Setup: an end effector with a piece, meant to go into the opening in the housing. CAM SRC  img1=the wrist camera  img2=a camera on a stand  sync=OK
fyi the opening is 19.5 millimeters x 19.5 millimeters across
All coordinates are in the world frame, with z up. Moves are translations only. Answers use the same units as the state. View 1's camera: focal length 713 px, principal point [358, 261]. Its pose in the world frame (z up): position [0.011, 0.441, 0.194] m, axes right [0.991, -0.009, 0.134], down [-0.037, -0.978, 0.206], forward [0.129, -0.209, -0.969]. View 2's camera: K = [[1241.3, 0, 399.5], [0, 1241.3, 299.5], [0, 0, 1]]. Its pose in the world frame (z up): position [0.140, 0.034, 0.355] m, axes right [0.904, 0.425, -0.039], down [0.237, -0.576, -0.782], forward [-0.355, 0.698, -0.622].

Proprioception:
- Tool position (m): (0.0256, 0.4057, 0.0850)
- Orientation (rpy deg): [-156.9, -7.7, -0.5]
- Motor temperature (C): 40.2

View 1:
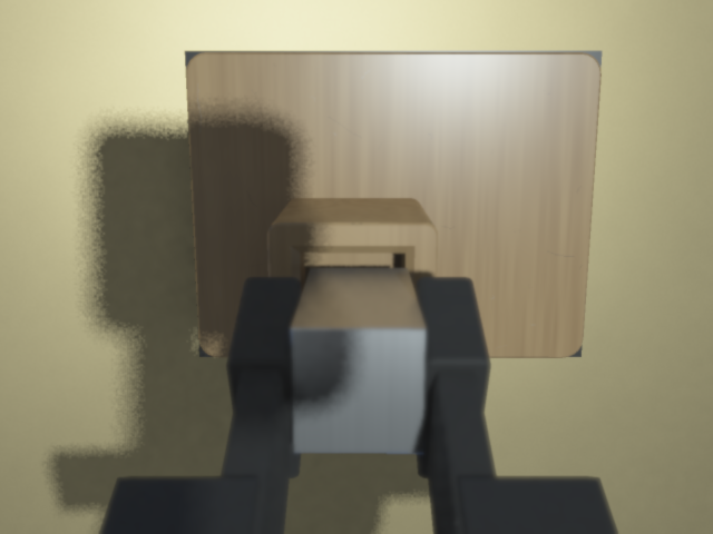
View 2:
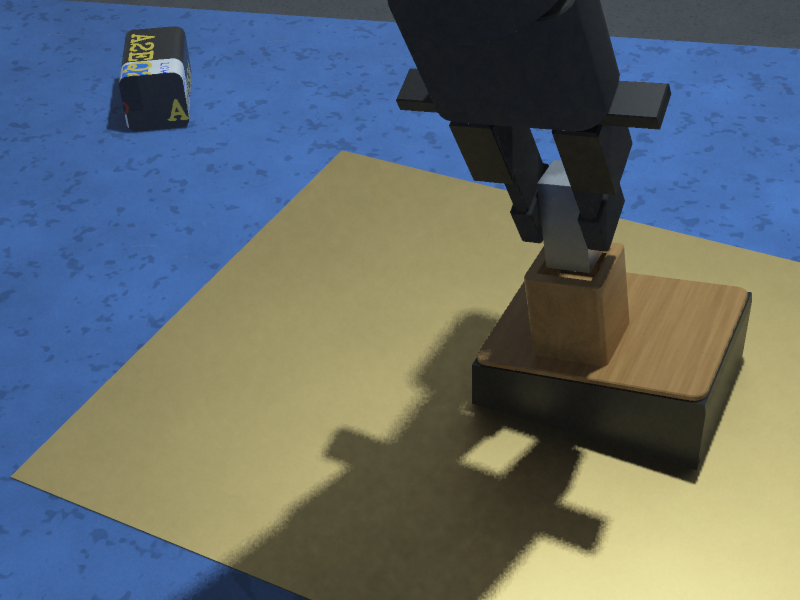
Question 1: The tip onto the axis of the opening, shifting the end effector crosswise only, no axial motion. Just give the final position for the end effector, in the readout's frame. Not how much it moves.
(0.0244, 0.4067, 0.0848)
